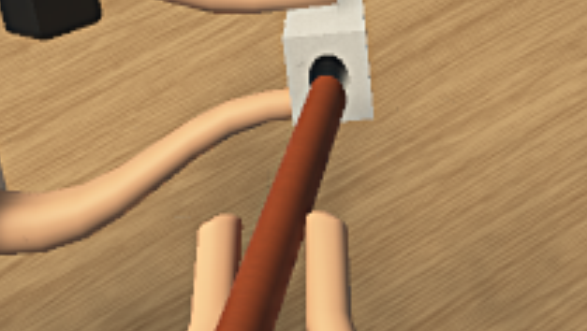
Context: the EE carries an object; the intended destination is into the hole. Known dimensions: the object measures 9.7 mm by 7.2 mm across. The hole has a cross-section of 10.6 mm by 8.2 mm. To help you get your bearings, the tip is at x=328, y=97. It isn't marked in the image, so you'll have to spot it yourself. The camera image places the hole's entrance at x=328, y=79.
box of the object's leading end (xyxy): [309, 75, 346, 118]
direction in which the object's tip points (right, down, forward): [0.16, -0.52, 0.84]
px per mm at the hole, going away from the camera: 4.7
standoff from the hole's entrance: 10 mm
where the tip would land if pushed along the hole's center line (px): x=328, y=79
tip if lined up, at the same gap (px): x=328, y=96
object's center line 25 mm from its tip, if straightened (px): x=326, y=150
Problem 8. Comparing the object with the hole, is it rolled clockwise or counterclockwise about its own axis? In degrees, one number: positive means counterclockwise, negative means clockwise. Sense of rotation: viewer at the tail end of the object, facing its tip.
-3
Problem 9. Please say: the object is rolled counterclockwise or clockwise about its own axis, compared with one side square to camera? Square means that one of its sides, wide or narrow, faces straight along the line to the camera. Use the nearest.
counterclockwise
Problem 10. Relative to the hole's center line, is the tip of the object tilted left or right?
right
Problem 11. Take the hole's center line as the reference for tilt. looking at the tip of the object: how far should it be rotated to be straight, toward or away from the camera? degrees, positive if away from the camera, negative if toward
+11°
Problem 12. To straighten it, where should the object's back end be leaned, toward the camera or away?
It should be leaned toward the camera.
